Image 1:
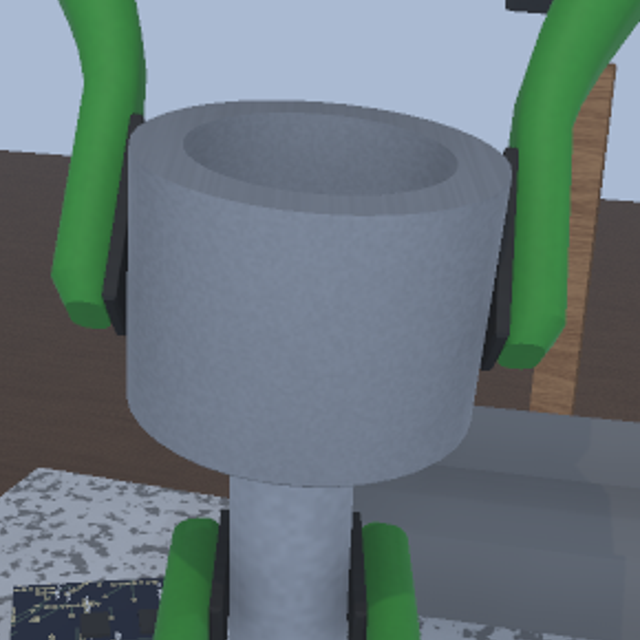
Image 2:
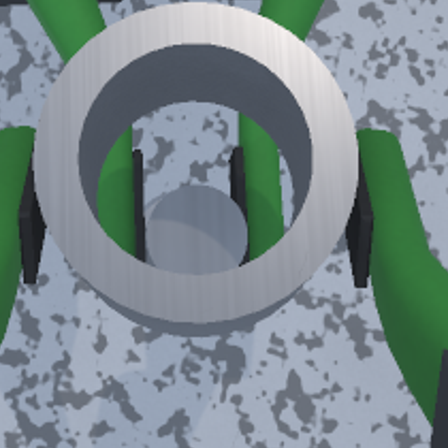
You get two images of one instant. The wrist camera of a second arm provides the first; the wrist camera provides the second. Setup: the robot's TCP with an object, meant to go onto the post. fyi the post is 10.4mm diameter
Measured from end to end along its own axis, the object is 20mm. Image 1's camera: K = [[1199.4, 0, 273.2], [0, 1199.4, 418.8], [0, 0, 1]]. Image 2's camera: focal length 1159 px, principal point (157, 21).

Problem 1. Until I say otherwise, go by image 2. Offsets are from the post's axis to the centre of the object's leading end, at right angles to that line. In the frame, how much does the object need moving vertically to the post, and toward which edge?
4 mm, toward the bottom edge
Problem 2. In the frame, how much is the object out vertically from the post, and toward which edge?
4 mm, toward the top edge
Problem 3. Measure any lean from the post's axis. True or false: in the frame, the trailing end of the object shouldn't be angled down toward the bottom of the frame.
False
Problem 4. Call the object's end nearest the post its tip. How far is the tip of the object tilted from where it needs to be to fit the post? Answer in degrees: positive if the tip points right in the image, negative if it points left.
+3.2°
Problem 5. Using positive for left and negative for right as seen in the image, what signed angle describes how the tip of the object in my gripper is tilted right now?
-3.2°
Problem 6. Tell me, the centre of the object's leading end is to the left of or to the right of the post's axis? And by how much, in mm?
0 mm
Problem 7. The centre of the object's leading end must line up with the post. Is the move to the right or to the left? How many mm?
0 mm
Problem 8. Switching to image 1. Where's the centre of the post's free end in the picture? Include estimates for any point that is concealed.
(292, 442)
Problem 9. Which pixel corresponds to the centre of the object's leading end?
(298, 397)
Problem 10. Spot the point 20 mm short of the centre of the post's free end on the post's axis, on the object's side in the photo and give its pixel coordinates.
(299, 201)
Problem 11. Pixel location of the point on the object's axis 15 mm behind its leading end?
(314, 213)
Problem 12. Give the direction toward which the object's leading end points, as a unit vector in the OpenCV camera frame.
[-0.07, 0.87, 0.49]
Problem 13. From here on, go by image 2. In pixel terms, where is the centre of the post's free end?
(197, 235)
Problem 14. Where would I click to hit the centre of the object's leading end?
(195, 196)
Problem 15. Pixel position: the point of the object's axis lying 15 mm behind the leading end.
(195, 166)
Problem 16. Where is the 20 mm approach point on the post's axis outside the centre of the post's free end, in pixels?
(211, 227)
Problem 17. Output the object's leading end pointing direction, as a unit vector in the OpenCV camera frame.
[0.03, 0.32, 0.95]
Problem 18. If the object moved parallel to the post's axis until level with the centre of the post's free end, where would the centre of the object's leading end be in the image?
(192, 200)
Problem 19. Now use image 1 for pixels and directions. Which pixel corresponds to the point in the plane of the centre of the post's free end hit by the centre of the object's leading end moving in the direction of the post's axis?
(296, 460)
